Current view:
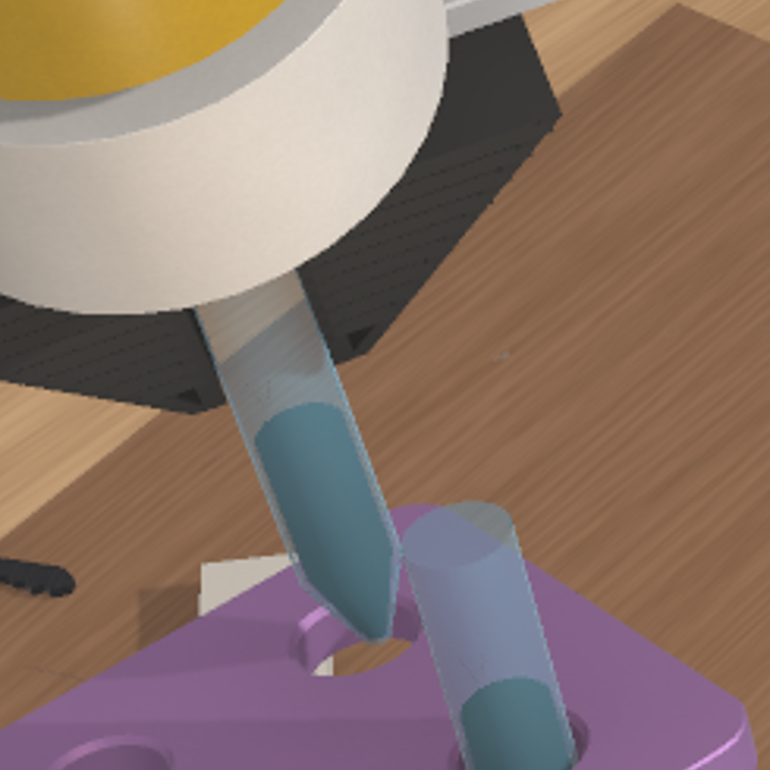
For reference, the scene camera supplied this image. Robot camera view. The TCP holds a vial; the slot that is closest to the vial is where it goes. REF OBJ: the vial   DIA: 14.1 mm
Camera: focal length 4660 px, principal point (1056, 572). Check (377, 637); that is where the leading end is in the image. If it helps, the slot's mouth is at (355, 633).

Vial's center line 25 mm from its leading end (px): (322, 491)
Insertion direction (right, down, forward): [0.16, 0.80, 0.58]
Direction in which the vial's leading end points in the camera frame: [0.20, 0.77, 0.61]
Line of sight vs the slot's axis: 56°

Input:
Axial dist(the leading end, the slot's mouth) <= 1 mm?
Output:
Yes
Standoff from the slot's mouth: 0.3 mm
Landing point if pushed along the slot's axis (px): (378, 638)

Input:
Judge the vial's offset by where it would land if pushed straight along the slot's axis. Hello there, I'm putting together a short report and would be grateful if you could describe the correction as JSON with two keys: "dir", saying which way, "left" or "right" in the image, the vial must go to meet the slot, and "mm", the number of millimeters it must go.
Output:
{"dir": "left", "mm": 2.7}

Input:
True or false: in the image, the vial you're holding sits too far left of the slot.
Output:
False

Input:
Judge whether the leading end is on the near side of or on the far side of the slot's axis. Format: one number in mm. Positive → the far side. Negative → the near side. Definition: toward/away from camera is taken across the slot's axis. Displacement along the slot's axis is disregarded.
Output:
-2.8

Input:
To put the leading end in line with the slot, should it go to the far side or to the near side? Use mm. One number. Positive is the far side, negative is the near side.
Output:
+2.8

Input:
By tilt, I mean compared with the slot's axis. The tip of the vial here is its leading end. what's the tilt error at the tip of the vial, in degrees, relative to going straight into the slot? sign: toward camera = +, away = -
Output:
-2°

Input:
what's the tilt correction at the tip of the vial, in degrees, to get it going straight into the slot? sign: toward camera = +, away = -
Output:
+2°

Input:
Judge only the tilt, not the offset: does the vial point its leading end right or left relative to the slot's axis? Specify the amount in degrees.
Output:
3° right

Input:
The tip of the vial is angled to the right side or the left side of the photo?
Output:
It is angled to the right side.
